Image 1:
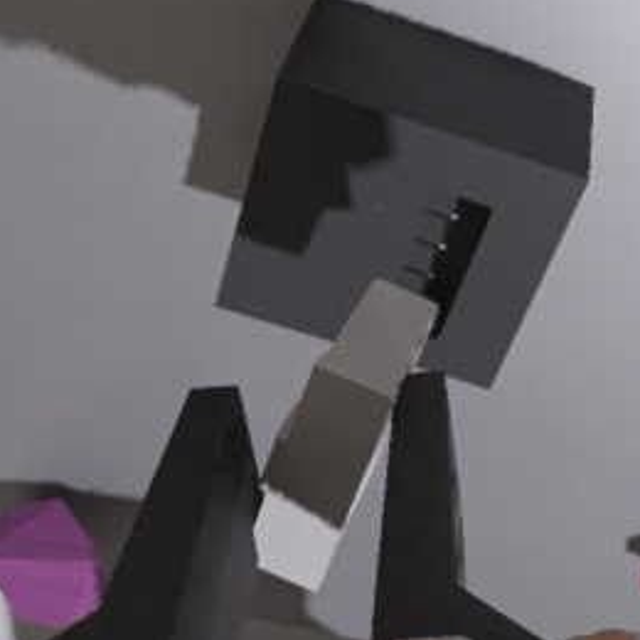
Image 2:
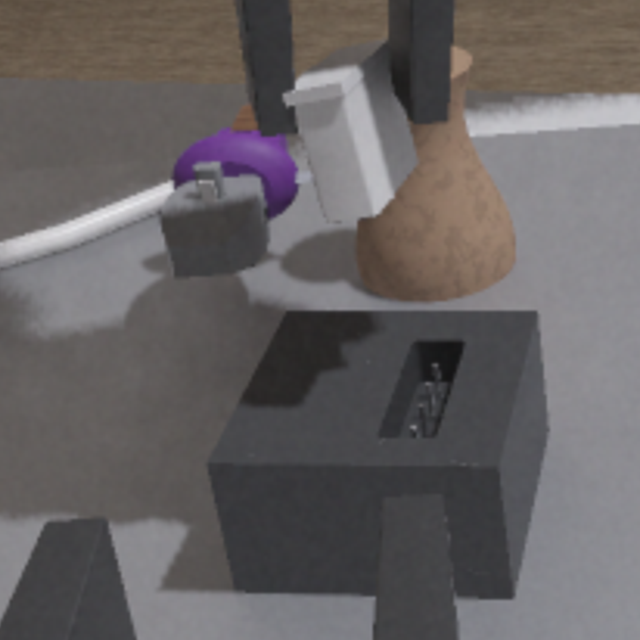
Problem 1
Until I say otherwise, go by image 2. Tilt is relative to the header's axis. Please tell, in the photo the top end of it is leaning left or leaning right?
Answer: left
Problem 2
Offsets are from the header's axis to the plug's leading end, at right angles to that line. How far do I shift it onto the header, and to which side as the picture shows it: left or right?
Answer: 3.3 mm to the right
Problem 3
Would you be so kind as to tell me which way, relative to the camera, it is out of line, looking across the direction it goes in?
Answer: Away from the camera
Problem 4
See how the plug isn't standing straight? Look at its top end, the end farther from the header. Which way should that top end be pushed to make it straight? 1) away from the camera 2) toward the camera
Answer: 2
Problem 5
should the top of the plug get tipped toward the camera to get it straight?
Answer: yes
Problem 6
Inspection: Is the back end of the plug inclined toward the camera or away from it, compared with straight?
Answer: The back end is inclined 11° away from the camera.
